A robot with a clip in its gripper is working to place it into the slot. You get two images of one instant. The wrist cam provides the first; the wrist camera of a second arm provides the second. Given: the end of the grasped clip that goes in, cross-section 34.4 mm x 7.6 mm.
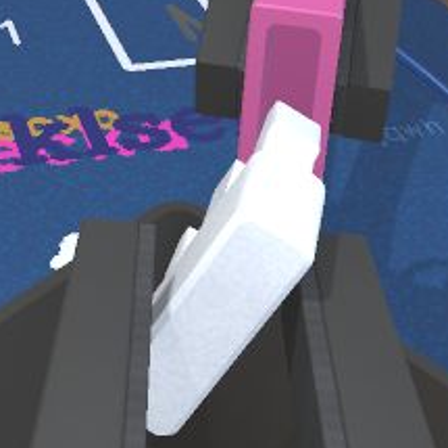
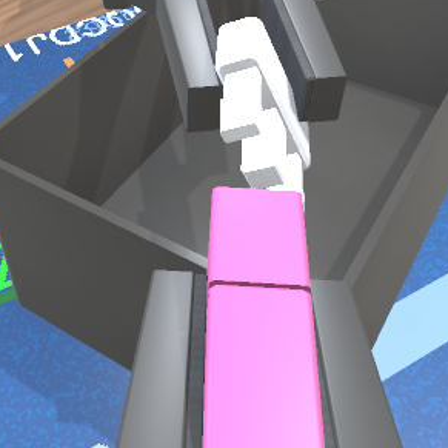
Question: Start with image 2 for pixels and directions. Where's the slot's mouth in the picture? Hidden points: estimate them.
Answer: [248, 262]

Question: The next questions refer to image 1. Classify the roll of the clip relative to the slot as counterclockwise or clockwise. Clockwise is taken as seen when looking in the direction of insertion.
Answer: Clockwise

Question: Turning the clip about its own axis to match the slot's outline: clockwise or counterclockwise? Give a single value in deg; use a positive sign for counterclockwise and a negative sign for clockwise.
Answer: 25

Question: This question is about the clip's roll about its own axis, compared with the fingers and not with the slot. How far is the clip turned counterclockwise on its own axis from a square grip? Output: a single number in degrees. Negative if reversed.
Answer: -25

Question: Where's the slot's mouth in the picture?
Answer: [284, 121]

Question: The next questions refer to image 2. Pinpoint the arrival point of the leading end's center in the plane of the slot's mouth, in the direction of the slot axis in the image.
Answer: [267, 263]

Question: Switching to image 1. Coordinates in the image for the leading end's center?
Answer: [247, 186]

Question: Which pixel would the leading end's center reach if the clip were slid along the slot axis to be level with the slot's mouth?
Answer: [264, 117]

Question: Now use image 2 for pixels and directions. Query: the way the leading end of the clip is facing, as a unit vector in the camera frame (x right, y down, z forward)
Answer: [-0.10, 0.64, -0.77]

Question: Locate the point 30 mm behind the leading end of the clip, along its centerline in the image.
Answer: [265, 85]

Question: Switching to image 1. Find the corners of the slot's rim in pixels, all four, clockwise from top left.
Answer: [267, 22], [322, 29], [300, 213], [249, 204]

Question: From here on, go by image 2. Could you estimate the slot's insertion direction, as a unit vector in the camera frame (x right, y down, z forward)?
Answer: [-0.06, 0.64, -0.77]

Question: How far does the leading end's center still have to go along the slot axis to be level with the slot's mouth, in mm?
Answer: 21.0 mm

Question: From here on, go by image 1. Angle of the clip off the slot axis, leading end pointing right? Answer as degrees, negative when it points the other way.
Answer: 2

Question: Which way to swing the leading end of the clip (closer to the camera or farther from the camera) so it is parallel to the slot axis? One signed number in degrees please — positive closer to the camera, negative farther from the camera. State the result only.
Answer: 0

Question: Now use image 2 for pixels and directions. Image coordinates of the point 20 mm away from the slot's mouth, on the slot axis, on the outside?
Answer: [247, 181]

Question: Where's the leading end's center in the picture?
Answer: [264, 178]

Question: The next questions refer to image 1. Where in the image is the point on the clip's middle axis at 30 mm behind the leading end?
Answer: [205, 322]

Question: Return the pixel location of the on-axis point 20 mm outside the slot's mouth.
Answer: [271, 187]
